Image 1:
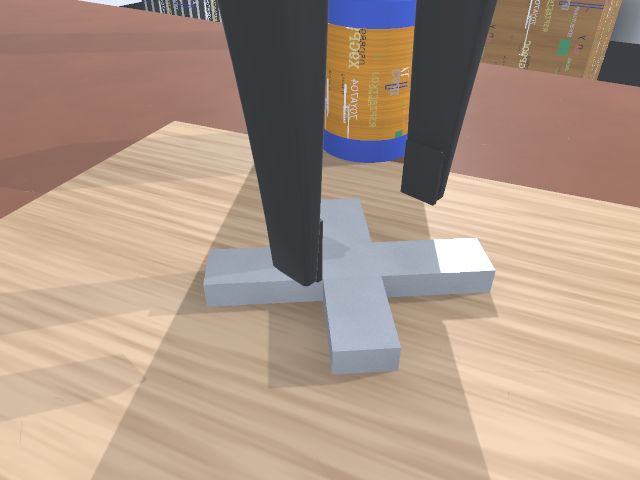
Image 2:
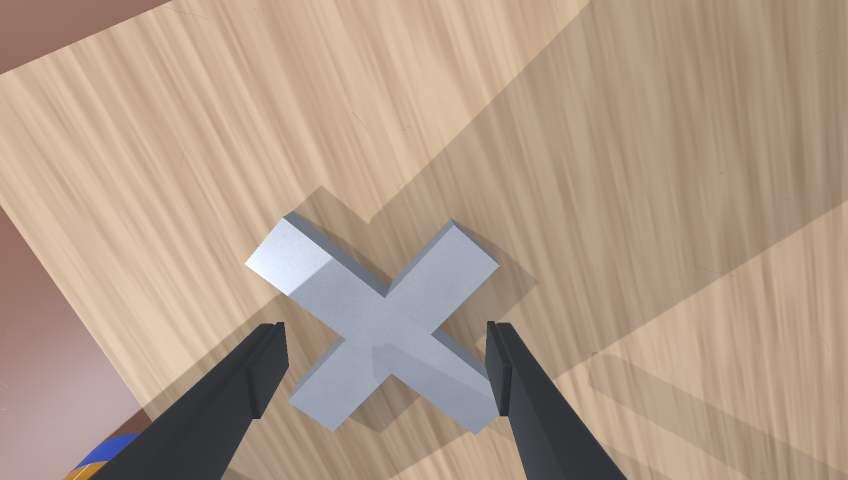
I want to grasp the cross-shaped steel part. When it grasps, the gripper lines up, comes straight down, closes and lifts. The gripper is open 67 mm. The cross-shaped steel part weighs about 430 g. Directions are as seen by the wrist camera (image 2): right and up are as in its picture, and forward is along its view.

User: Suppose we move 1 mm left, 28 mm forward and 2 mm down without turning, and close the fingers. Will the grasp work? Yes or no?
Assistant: Yes

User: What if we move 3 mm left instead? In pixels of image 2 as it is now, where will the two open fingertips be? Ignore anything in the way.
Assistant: [277, 344] and [476, 342]
